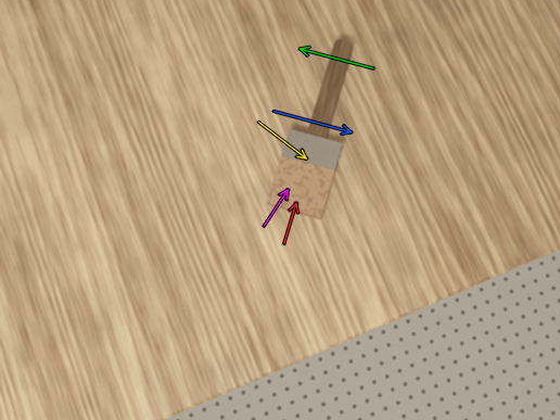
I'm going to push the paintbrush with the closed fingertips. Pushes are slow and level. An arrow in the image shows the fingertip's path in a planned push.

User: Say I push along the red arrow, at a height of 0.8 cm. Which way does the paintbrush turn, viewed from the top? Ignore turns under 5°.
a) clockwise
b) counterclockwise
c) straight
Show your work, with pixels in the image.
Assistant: The push goes from (284, 243) to (296, 203).
In the image, it goes mostly up.
The center of mass is at (314, 142).
The push's line passes through the center of mass.
Pushing up, through the center of mass, slides it with almost no turn.
Answer: c
